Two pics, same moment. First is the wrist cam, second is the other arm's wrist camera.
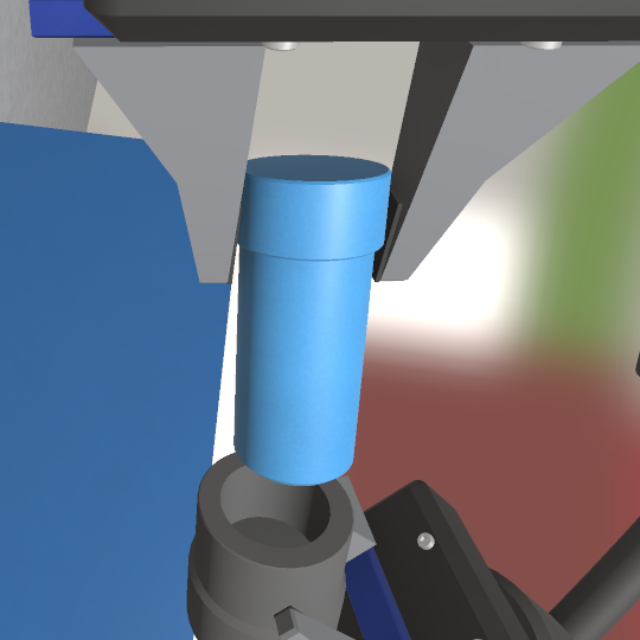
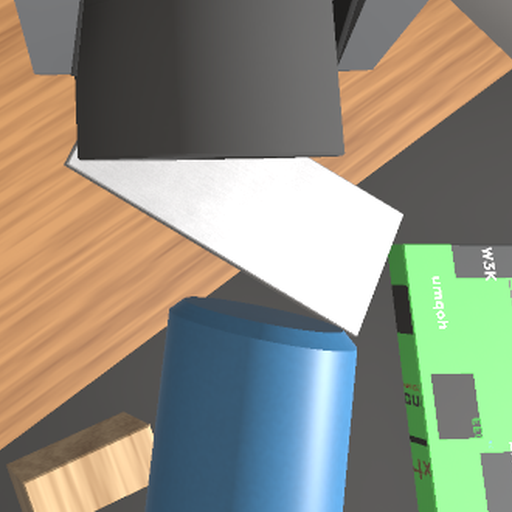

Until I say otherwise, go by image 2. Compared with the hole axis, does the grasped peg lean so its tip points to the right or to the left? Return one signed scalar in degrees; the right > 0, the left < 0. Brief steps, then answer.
Tip at (261, 313)
20 mm back along its center line: (246, 453)
If it were straight, that would be at (270, 455)
The difference has a component of 24.3 px to the left
At about 7.24 px/mm, that's 24.3 / 7.24 = 3.4 mm
Its rear end leans asin(3.4 / 20) = 10° that way, so its tip points to the right
=> 10
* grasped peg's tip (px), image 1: (291, 454)
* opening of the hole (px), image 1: (274, 502)
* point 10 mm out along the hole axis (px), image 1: (278, 473)
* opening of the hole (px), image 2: (206, 158)
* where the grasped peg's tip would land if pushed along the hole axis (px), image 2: (250, 157)
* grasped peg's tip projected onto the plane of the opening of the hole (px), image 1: (281, 523)
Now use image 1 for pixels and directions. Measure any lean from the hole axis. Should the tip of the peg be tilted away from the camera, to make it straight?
Yes
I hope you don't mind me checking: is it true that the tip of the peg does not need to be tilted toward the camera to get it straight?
Yes
